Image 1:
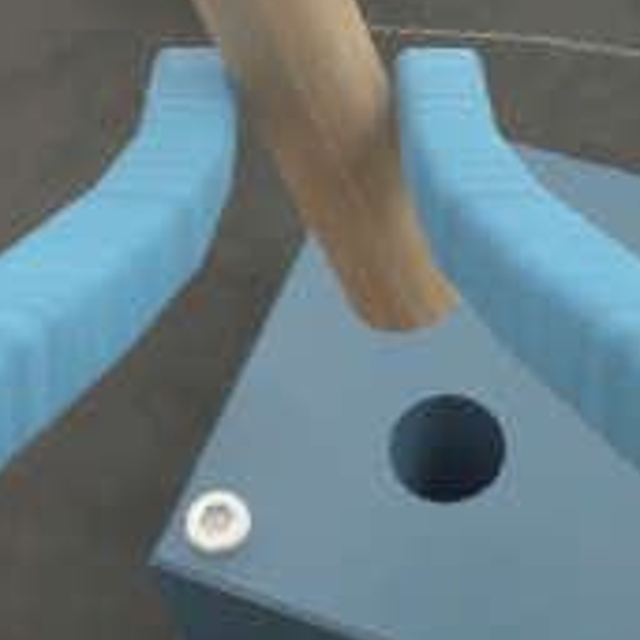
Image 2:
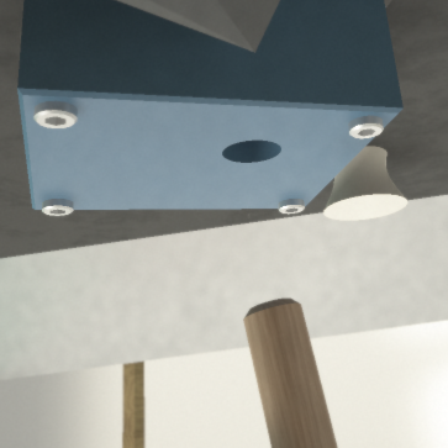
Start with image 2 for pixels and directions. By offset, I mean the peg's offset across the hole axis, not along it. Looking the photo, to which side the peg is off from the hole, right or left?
Right

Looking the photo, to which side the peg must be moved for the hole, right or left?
Left

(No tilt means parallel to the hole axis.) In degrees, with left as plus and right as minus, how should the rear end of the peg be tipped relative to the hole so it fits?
+9°

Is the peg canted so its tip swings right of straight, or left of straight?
Left

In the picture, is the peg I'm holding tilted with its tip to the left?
Yes

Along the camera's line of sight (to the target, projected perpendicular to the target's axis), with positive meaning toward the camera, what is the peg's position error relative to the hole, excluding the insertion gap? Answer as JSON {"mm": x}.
{"mm": -0.6}

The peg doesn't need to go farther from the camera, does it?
No, it doesn't.

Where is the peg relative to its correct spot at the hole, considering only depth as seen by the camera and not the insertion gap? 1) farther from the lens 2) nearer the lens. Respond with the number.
1
